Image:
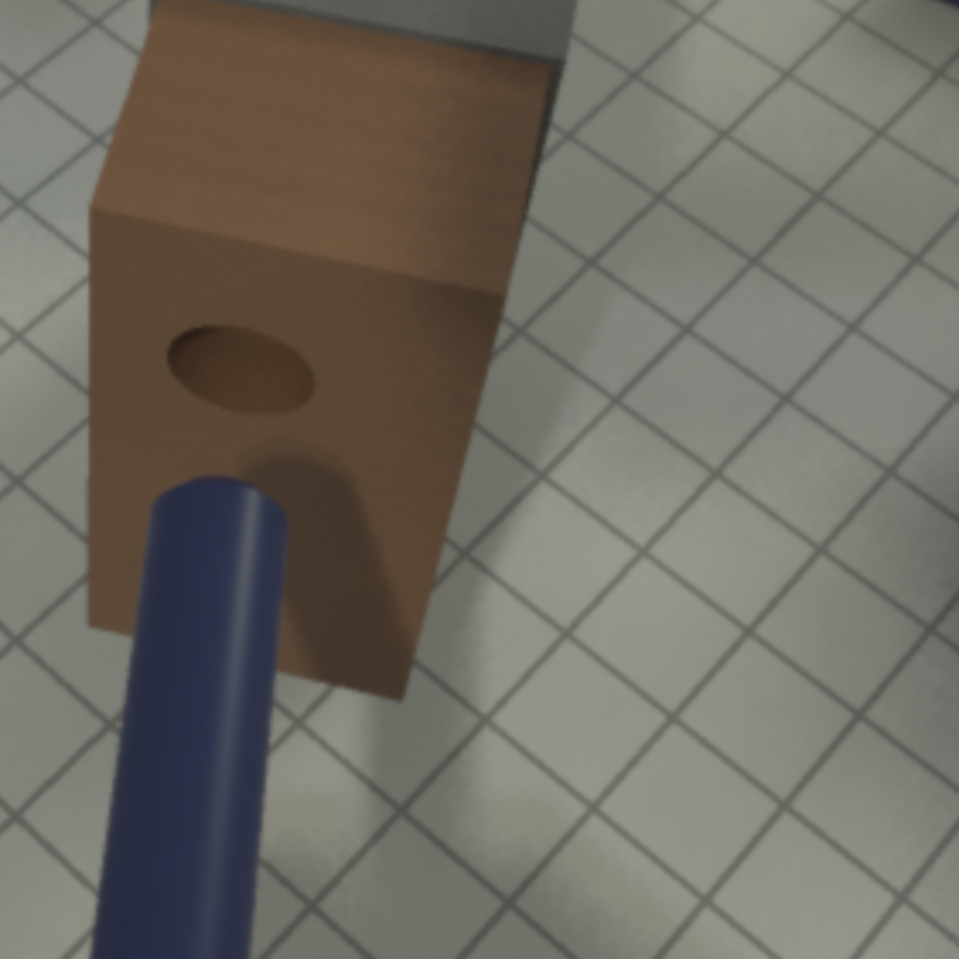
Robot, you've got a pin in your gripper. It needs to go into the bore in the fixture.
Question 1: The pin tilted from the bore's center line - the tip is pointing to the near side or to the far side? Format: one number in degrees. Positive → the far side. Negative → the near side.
+4
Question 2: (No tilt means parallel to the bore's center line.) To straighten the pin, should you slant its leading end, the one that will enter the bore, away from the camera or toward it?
toward
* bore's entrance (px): [240, 371]
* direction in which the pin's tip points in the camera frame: [0.13, -0.76, 0.64]
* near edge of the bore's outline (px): [251, 329]
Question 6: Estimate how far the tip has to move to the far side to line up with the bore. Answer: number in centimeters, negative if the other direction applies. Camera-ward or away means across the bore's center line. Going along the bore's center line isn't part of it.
+0.47
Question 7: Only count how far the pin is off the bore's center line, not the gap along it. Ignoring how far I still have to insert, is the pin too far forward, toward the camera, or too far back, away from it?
It's too far forward.
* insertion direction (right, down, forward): [0.25, -0.77, 0.58]
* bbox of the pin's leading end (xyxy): [176, 475, 267, 526]
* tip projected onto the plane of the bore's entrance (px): [265, 334]
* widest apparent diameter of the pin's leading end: 91 px
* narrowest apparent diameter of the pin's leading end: 50 px
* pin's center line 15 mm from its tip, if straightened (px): [159, 736]
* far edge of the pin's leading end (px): [215, 525]
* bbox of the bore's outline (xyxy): [167, 325, 315, 415]
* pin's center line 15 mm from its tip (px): [195, 736]
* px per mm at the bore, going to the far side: 8.8
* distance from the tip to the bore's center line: 0.47 cm
